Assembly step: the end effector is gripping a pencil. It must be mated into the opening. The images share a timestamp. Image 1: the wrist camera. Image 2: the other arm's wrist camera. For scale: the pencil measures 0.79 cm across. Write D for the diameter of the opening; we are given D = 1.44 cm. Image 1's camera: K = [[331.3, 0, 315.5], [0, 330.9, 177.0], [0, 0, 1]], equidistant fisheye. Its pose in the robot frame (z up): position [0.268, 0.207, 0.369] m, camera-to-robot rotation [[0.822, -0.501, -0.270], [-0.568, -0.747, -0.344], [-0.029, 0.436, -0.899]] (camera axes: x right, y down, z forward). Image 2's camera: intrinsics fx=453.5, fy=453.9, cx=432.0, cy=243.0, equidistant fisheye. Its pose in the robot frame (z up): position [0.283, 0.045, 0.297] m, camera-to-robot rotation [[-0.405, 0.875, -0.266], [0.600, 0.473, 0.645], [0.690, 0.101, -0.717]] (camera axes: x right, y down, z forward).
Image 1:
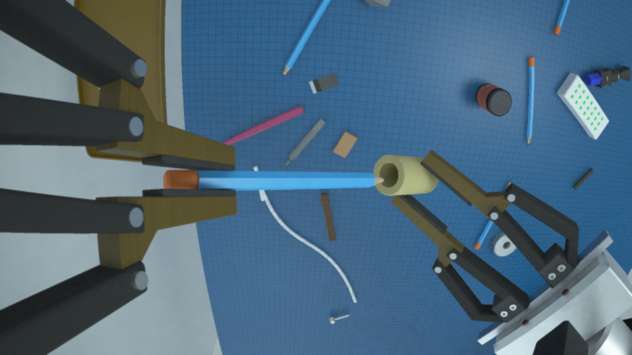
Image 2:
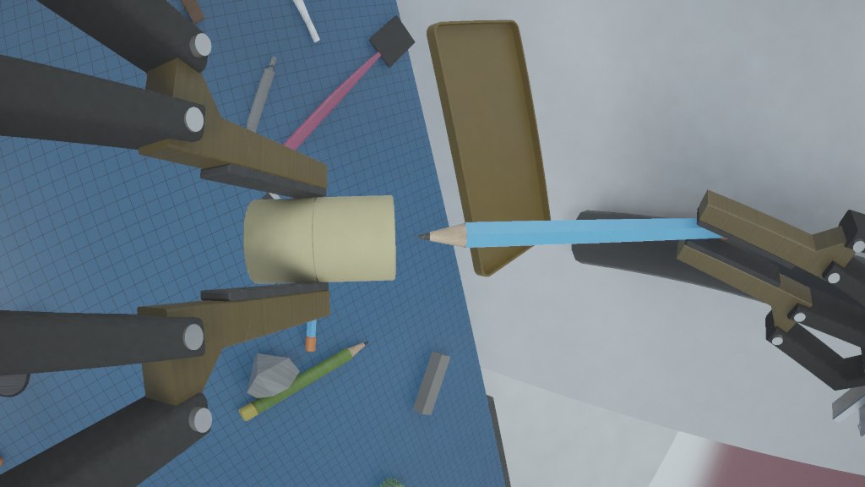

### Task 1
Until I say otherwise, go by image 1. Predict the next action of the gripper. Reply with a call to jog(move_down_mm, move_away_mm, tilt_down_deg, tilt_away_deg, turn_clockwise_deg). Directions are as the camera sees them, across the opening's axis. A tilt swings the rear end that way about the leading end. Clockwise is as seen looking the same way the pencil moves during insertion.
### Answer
jog(-2.9, 3.3, 0, 0, 0)
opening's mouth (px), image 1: (388, 174)
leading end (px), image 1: (385, 180)
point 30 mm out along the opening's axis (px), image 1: (351, 174)
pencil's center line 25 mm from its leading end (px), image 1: (354, 180)
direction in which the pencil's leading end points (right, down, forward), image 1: [0.77, 0.00, 0.63]
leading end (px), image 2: (417, 236)
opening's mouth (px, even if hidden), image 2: (393, 237)
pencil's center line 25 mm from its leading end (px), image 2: (506, 234)
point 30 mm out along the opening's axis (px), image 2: (497, 234)
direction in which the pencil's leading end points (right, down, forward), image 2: [-0.99, 0.03, -0.12]
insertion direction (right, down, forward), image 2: [-0.99, 0.03, -0.12]
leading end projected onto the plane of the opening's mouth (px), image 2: (394, 237)
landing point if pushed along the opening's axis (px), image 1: (392, 180)
